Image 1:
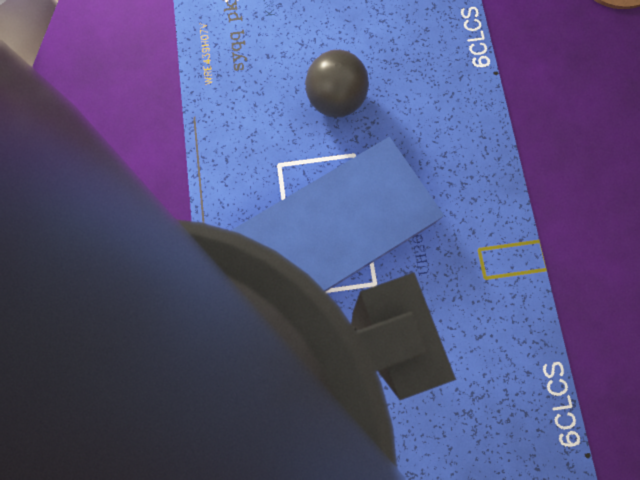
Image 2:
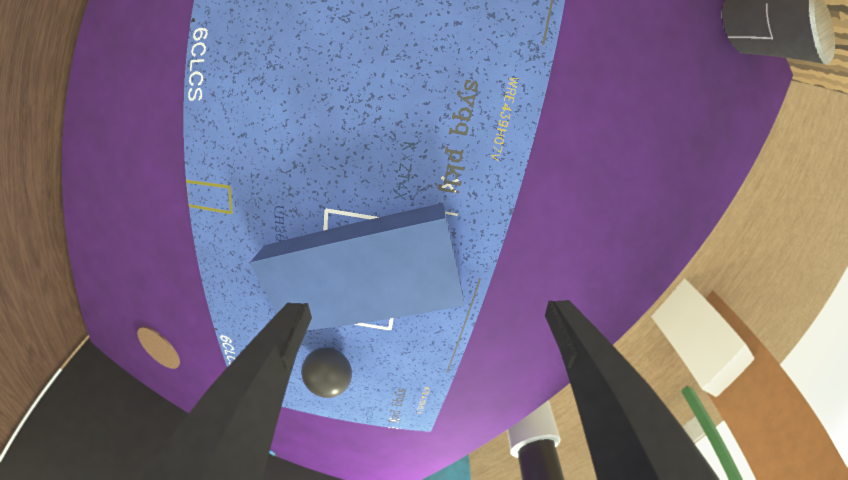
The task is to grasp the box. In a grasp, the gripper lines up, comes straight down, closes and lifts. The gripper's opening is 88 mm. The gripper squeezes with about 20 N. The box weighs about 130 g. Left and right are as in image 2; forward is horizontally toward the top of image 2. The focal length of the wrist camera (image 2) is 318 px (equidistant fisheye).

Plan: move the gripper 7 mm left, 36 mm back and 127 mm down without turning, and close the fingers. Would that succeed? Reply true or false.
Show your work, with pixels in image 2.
Open fingertips: (360, 241) and (475, 239)
Their height above the table: 39 mm
Way in: clear.
Between the pads: nothing. They close 6 mm short of it.
Answer: false

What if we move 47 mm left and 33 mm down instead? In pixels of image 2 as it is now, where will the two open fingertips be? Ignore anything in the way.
(244, 262) and (420, 263)

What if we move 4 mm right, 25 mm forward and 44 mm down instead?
(338, 204) and (532, 202)
